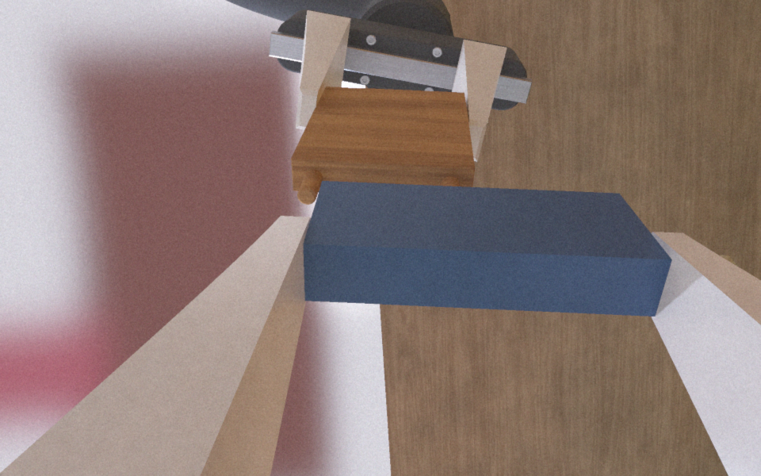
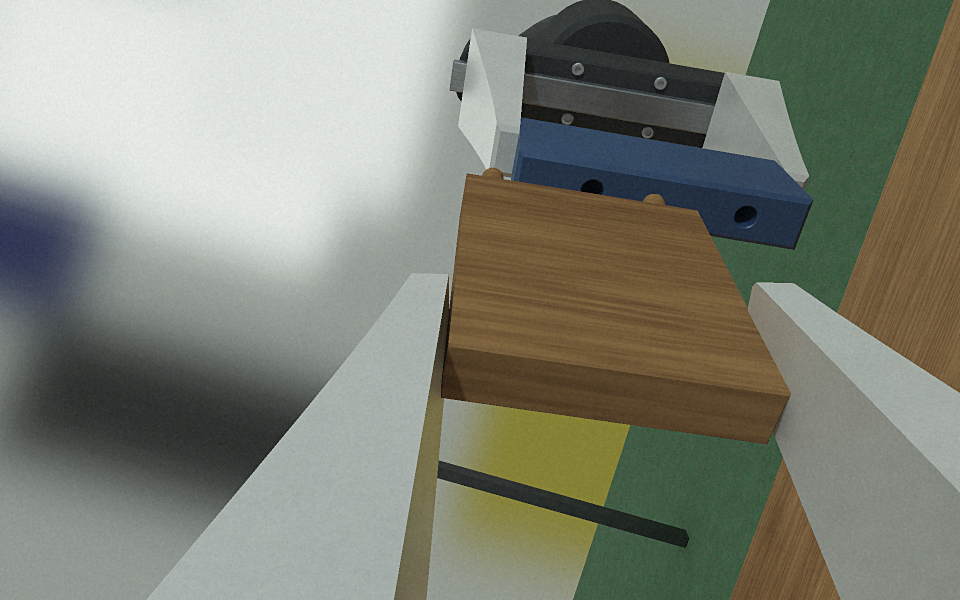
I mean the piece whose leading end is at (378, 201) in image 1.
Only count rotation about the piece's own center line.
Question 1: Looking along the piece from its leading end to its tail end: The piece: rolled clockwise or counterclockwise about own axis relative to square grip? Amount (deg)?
Counterclockwise, 8 degrees

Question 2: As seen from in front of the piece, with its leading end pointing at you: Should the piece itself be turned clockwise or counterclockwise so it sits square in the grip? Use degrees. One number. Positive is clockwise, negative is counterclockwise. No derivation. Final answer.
8

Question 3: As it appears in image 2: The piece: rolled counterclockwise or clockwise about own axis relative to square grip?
Clockwise
